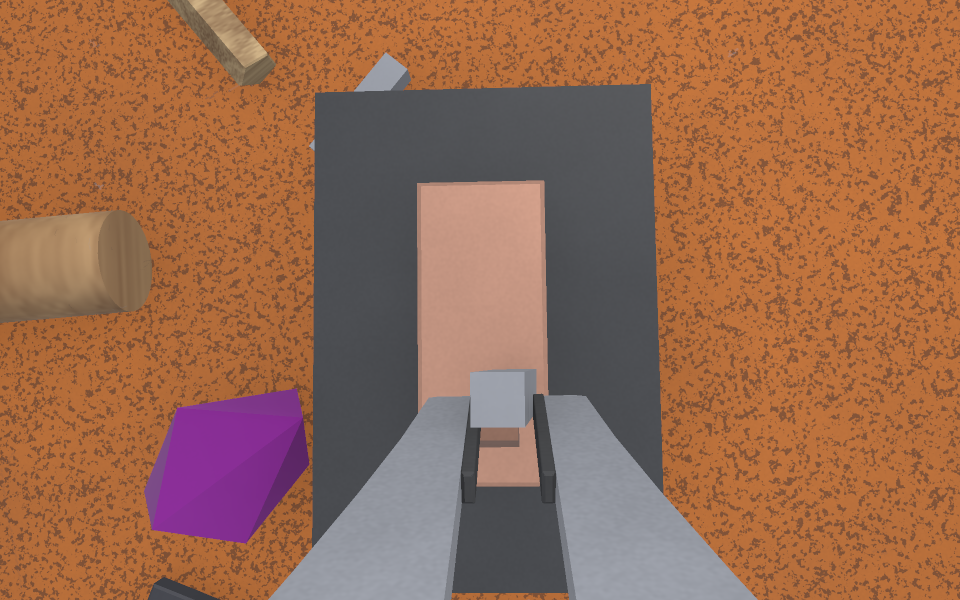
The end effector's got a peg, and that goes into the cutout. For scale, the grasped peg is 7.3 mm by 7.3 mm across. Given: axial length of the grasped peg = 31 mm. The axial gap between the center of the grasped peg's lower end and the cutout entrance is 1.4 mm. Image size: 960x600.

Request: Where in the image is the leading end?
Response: (515, 389)

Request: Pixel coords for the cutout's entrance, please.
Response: (497, 425)

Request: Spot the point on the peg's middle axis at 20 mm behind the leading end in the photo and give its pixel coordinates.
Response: (505, 395)

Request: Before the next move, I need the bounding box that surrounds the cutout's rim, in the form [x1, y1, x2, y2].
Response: [475, 403, 519, 447]

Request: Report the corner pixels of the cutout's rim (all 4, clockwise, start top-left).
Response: (475, 404), (518, 403), (519, 447), (476, 447)

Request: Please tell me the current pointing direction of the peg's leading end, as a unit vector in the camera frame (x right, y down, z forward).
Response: [0.13, 0.08, 0.99]

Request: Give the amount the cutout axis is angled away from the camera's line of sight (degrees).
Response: 6

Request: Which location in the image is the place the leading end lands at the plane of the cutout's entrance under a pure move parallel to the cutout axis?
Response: (515, 389)

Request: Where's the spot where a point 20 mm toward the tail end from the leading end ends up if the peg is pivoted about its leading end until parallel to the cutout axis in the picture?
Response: (517, 396)

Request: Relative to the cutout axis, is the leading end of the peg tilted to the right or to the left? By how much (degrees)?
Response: 5° right

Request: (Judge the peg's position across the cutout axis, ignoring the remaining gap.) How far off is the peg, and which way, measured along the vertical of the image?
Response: 6 mm toward the top

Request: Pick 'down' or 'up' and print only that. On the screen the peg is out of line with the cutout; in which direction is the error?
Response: up

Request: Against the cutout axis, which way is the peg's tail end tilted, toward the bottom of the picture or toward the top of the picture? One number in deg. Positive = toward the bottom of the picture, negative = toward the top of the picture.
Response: 0

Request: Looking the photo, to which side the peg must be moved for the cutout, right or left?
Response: Left
